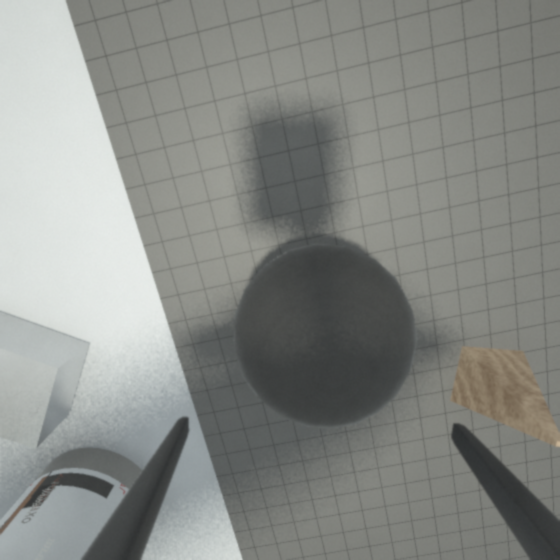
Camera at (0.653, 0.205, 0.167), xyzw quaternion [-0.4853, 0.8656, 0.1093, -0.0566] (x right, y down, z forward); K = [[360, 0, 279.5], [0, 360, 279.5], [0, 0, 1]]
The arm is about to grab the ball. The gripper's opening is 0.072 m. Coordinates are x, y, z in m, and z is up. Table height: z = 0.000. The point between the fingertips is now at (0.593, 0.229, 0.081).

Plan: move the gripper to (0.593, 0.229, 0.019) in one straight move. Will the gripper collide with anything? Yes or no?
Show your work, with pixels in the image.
Path of the gripper's tip: (320, 427) to (306, 337)
Height above the table: 0.081 m to 0.019 m
After 0.033 m, a finger hits the ball at (411, 367).
Answer: Yes

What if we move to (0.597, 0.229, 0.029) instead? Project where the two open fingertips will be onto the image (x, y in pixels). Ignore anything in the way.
(215, 337) and (390, 341)

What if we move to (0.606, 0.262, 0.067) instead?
(91, 411) and (318, 417)

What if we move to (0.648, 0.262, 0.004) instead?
(105, 263) and (260, 267)

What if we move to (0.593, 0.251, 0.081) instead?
(126, 459) and (381, 465)
